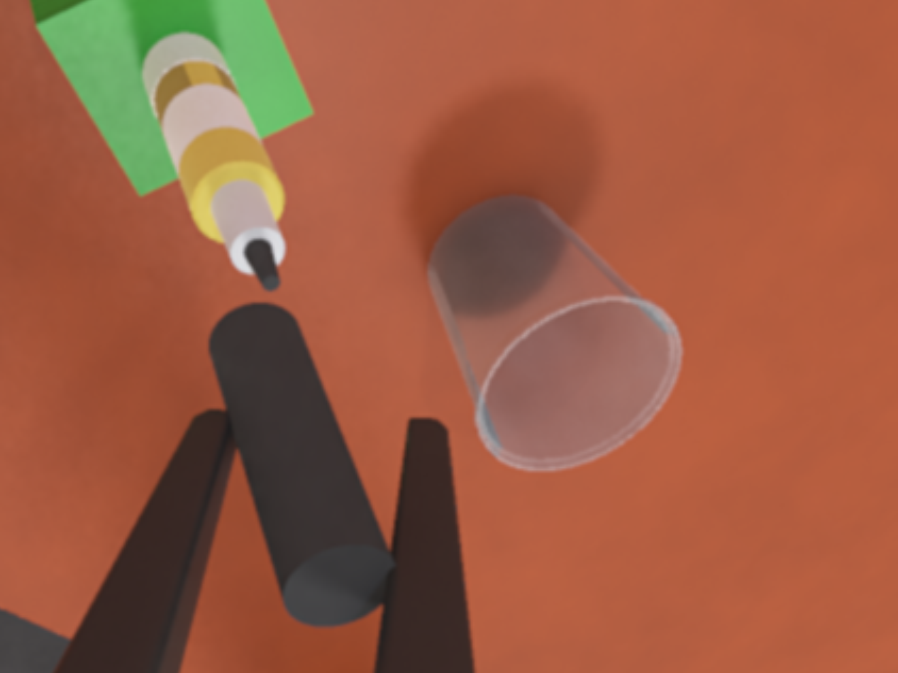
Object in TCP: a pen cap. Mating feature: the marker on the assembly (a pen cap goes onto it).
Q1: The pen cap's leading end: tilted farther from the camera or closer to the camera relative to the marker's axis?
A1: farther
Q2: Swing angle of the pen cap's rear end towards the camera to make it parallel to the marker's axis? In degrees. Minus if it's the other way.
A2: -3
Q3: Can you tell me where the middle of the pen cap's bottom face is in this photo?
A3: [255, 340]
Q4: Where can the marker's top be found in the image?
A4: [271, 283]
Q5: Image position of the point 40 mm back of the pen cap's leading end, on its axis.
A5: [328, 552]
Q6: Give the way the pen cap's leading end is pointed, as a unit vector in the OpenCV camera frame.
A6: [-0.31, -0.66, 0.69]
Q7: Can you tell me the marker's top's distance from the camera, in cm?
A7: 16.5 cm
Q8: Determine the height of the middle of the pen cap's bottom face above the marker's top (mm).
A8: 11.1 mm
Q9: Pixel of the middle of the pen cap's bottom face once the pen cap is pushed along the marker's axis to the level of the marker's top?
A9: [236, 292]
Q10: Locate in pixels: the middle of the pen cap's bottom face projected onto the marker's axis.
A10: [291, 331]
